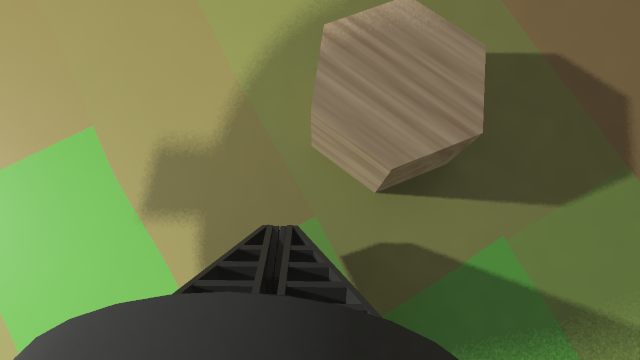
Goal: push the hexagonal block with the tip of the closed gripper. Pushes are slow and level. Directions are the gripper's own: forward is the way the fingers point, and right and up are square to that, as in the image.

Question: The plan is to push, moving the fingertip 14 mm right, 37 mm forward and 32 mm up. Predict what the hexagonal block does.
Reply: It slides, and turns clockwise by about 25° (seen from above).

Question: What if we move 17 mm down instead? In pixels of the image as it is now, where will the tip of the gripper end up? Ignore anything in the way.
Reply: [284, 276]
